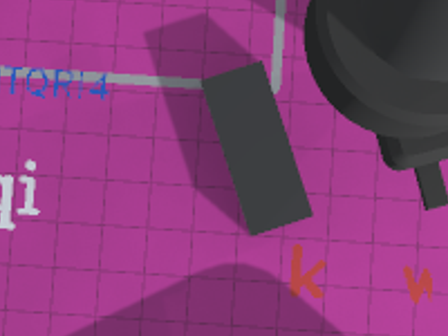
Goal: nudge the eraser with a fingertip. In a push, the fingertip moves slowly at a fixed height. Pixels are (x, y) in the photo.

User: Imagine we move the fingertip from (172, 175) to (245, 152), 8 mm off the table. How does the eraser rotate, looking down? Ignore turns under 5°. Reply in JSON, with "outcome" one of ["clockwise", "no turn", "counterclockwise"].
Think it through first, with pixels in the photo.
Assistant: In the photo, it goes mostly right.
The center of mass is at (256, 148).
The push's line passes through the center of mass.
Pushing right, through the center of mass, slides it with almost no turn.
Answer: {"outcome": "no turn"}
